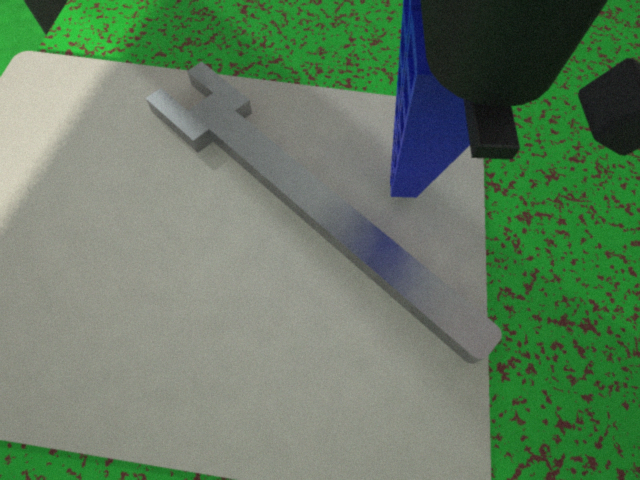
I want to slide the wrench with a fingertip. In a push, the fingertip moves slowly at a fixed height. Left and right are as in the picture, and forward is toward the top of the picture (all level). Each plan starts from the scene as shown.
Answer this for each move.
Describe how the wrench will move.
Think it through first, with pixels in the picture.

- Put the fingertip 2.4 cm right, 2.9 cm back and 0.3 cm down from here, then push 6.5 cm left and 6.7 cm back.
Center of mass: [296, 187]
Path: [450, 235] to [334, 360]
Looking along the push, its line passes 8.1 cm left of the center of mass.
Pushing on the left turns it clockwise.
Answer: It slides, and turns clockwise by about 30° (seen from above).

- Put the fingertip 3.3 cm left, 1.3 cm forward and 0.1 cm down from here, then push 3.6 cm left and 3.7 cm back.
Center of mass: [296, 187]
Path: [344, 169] to [280, 226]
Looking along the push, its line passes 1.1 cm left of the center of mass.
Pushing on the left turns it clockwise.
Answer: It slides, and turns clockwise by about 20° (seen from above).

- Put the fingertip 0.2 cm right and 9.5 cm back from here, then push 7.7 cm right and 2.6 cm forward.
Center of mass: [296, 187]
Path: [424, 359] to [571, 306]
Looking along the push, its line passes 11.1 cm right of the center of mass.
Pushing on the right turns it counterclockwise.
Answer: It slides, and turns counterclockwise by about 10° (seen from above).
